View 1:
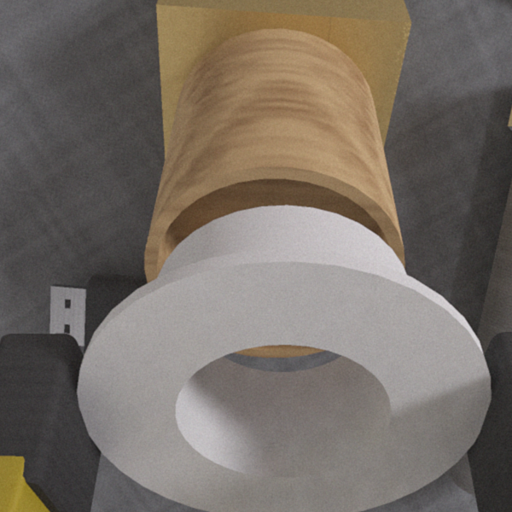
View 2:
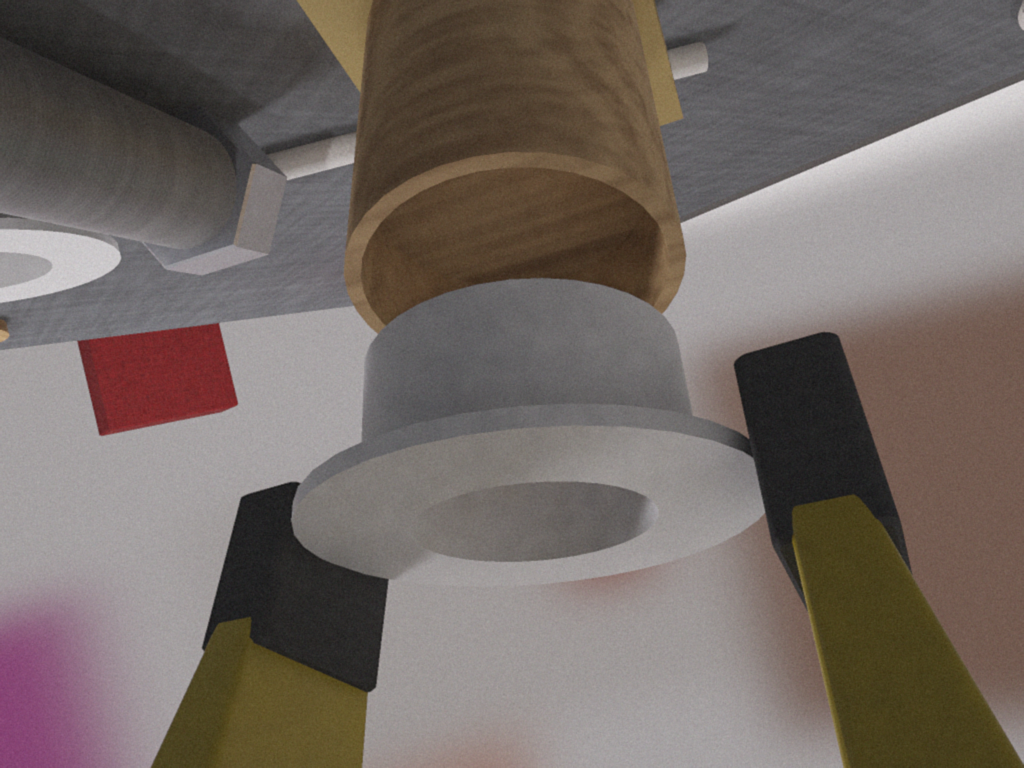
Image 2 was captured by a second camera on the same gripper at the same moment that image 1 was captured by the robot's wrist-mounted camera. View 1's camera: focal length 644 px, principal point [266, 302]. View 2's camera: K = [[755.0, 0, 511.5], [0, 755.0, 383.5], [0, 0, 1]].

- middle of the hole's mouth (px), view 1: [274, 275]
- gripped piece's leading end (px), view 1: [282, 311]
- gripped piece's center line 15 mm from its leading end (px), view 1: [282, 390]
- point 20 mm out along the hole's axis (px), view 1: [273, 372]
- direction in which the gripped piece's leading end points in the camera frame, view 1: [0.01, -0.68, 0.73]
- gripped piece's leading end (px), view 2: [521, 372]
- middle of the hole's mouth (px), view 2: [515, 284]
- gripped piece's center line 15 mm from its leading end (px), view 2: [531, 487]
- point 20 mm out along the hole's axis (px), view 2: [523, 423]
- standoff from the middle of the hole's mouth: 11.1 mm
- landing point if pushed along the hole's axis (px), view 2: [517, 300]
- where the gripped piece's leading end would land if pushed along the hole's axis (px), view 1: [281, 261]

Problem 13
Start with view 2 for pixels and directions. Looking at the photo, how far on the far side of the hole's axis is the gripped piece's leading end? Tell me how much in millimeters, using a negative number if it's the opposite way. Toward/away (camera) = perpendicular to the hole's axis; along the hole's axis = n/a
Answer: 3.4

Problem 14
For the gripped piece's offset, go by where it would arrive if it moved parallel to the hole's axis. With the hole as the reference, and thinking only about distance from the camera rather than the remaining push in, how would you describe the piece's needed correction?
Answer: Closer to the camera

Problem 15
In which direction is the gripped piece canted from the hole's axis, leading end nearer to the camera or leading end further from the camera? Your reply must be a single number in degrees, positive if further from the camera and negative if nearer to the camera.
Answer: -3

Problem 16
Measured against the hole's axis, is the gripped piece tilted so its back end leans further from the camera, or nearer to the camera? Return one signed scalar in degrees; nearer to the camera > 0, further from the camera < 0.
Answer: -3
